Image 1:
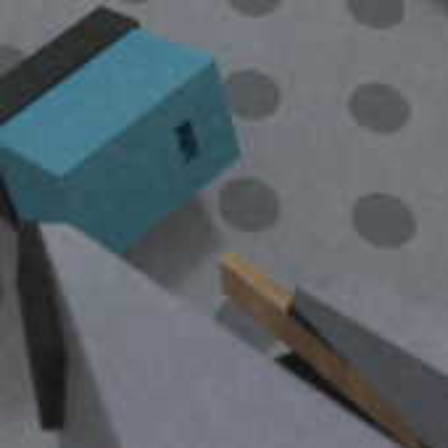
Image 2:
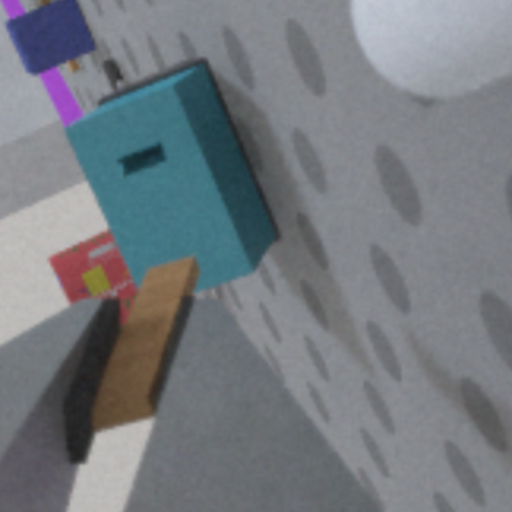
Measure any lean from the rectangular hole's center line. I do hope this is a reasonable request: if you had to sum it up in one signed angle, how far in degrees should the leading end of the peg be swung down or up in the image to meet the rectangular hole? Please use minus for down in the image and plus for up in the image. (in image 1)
-8°
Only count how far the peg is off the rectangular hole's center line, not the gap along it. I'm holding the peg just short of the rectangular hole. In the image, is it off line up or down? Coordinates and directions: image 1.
down
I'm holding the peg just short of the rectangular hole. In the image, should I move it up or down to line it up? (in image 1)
up
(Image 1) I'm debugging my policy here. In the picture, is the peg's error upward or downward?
Downward
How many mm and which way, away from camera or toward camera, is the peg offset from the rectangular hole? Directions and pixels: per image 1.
3.5 mm toward the camera.
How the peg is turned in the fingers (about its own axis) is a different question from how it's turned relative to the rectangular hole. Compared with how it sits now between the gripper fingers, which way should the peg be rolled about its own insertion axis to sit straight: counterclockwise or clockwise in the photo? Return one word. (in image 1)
clockwise
